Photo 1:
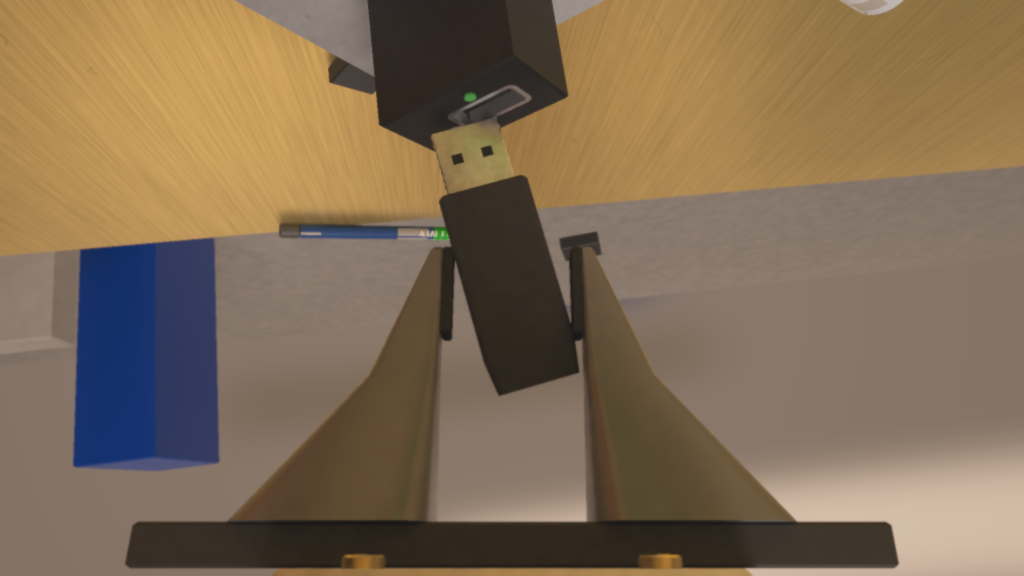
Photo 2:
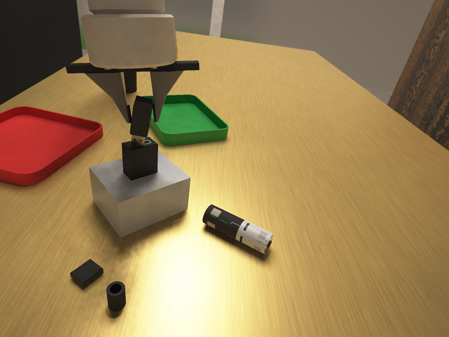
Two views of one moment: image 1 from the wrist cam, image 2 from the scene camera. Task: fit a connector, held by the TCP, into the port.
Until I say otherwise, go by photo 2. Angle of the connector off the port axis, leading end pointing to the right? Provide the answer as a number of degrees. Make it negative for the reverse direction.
-8

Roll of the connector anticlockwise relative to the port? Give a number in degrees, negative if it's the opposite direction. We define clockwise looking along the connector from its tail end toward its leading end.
-35

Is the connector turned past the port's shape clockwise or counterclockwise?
clockwise

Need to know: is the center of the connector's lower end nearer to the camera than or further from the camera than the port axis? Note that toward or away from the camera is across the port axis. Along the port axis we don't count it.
nearer

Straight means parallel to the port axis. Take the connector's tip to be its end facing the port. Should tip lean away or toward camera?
toward

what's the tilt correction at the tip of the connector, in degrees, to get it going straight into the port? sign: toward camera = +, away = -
+9°

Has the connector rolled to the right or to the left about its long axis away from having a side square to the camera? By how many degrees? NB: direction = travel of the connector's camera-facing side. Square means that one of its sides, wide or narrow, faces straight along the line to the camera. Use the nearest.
Unclear from this view: probably between 10° left and 25° right. A closer look or another angle would help.
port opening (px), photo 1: [489, 107]
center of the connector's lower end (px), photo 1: [464, 129]
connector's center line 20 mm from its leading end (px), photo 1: [494, 235]
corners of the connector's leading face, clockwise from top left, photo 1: [430, 133], [496, 115], [496, 125], [432, 142]
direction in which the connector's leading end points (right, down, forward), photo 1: [-0.28, -0.95, 0.12]
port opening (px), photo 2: [143, 142]
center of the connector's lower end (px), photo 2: [137, 143]
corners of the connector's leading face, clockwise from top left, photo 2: [131, 140], [144, 143], [143, 146], [130, 143]
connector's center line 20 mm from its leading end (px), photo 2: [140, 125]
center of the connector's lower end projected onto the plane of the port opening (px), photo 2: [137, 144]
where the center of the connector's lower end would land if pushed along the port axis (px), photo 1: [463, 122]
